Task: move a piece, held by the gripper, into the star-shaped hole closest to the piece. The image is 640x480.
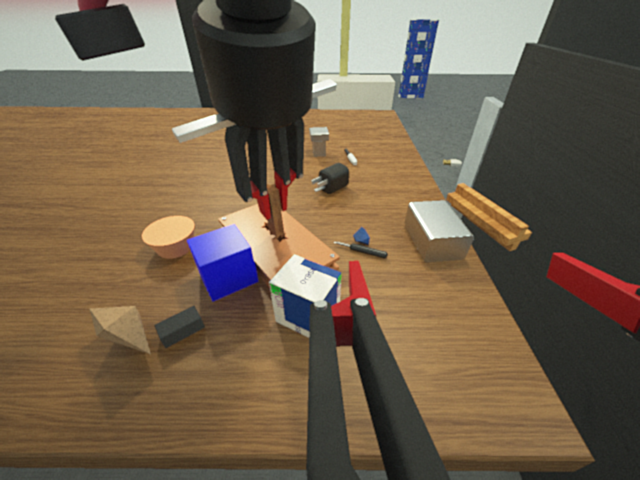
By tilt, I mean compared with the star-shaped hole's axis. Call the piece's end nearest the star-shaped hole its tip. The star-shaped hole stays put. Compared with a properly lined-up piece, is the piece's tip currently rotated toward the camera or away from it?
The tip is rotated 10° away from the camera.
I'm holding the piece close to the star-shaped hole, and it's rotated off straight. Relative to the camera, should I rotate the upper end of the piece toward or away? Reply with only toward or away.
away
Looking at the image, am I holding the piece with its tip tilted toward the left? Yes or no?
No
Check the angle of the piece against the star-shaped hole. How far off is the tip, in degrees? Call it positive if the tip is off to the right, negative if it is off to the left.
+2°
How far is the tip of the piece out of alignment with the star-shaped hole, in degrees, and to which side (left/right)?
2 degrees, right
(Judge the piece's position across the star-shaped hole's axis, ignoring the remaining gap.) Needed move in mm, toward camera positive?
3 mm
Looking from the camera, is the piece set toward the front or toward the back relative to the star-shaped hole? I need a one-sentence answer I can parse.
It is set toward the back.
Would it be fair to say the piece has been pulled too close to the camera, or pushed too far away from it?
pushed
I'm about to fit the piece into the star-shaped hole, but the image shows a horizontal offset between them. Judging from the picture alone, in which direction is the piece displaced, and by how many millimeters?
Left, 3 mm.
